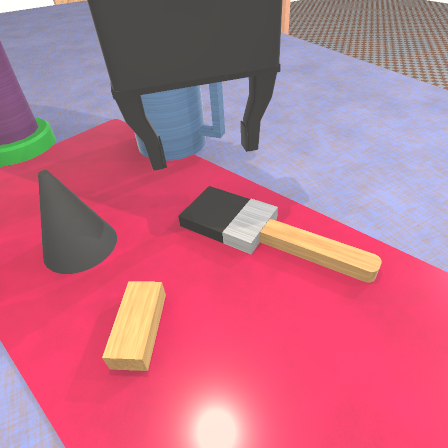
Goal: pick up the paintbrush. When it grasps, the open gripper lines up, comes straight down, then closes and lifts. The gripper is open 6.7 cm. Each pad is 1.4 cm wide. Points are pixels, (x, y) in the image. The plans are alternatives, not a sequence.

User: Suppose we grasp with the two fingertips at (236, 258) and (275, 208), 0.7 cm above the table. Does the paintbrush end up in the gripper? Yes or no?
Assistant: Yes

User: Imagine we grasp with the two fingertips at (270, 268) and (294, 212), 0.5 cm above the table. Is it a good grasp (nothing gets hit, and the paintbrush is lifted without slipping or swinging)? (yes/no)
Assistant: yes

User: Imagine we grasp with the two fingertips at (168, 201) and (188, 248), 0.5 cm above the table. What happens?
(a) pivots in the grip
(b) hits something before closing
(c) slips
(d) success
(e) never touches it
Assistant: c

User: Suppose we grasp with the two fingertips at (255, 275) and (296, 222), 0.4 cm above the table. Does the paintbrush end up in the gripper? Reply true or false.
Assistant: true

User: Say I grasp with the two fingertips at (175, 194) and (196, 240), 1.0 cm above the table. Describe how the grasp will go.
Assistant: It slips out as the fingers close.

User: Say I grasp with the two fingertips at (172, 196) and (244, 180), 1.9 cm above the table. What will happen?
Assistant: The fingers miss it, and close on air.

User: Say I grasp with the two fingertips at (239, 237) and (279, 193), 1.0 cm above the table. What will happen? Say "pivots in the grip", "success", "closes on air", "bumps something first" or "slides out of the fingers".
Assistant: bumps something first

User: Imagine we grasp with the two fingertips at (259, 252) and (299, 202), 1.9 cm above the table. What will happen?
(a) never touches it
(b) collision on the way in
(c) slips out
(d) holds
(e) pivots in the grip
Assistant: a

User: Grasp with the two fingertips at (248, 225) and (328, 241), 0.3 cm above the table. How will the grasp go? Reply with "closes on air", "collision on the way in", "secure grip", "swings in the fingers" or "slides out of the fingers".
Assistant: collision on the way in
